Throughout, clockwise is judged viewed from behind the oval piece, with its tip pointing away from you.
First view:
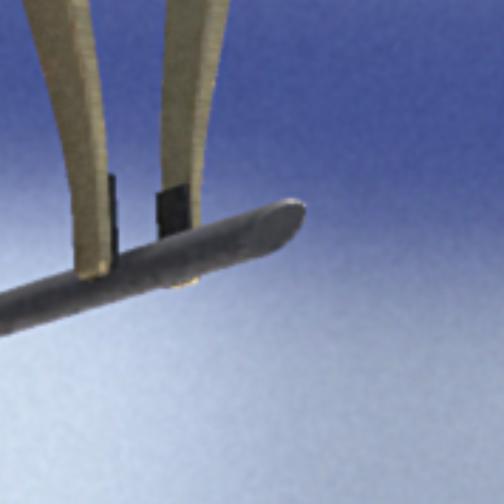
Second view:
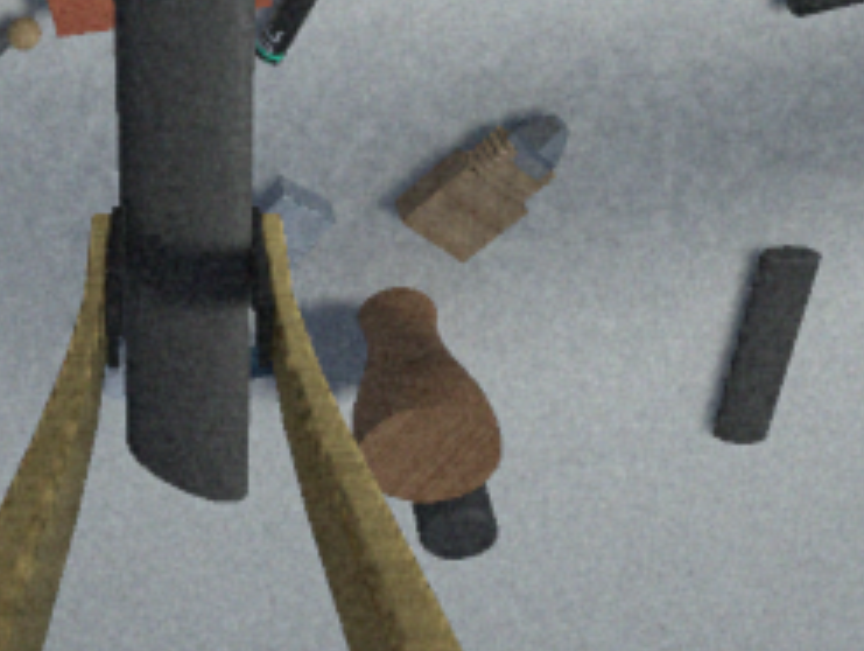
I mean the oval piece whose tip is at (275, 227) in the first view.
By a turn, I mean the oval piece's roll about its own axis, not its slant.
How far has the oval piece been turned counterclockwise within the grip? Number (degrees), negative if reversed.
-31
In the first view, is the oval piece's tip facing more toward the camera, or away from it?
toward
